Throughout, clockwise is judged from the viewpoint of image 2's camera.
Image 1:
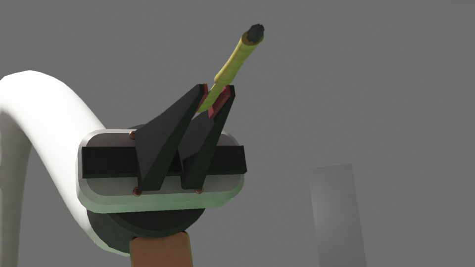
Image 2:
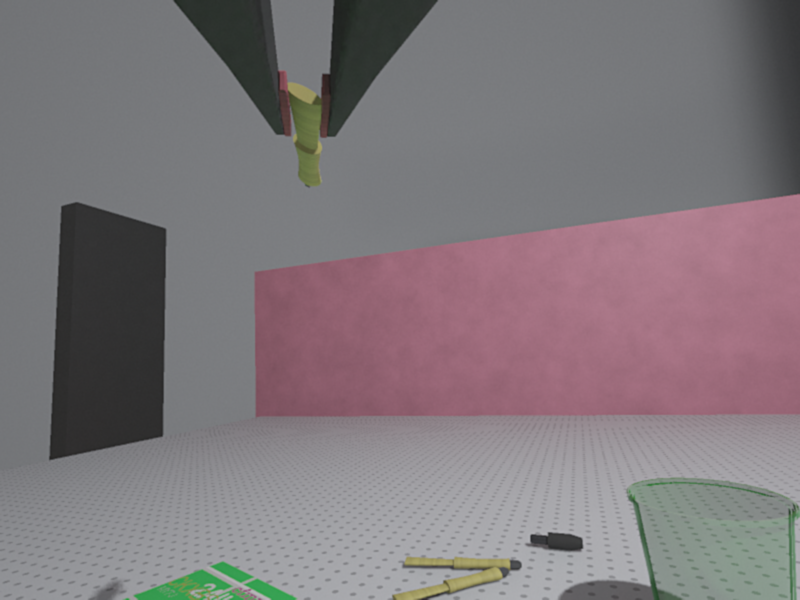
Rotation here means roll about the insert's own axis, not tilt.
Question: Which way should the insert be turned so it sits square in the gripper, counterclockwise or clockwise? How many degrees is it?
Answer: Counterclockwise, 27.5°
